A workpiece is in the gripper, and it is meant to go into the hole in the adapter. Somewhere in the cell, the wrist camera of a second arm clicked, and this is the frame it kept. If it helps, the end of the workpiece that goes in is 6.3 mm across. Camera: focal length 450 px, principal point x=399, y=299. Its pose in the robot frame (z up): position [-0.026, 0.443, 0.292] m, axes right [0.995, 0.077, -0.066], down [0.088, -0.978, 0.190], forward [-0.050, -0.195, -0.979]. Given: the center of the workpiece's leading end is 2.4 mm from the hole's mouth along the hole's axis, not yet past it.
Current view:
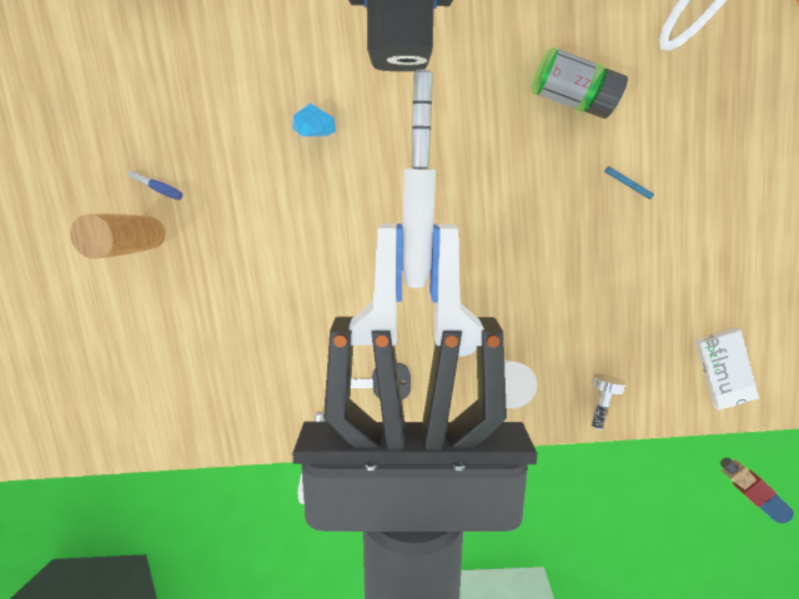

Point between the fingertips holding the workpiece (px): x=417, y=226
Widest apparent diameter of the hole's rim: 22 px
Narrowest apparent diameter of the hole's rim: 5 px
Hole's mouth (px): x=407, y=60
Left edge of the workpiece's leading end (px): x=416, y=70
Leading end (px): x=423, y=70
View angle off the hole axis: 79 deg
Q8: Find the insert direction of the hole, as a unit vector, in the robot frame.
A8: [-0.06, 0.99, 0.11]
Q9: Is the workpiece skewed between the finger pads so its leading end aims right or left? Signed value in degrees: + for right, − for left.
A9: +1
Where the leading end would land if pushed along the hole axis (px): x=423, y=62
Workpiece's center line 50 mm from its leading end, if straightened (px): x=419, y=228
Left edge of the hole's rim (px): x=396, y=60
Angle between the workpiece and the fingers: 1 deg
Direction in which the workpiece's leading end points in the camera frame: [0.02, -0.95, -0.30]
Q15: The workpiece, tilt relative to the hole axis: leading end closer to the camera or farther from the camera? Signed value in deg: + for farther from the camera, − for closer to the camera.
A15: 0
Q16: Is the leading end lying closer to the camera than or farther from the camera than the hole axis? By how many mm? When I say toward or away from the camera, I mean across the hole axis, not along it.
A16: Farther, 2 mm
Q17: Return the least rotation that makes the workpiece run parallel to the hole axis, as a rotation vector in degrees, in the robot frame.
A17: [0, 0, 1]
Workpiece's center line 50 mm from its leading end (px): x=417, y=228
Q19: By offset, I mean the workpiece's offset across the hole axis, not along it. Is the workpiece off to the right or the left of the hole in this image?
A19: The right
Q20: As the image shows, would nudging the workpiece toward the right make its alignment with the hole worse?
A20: Yes
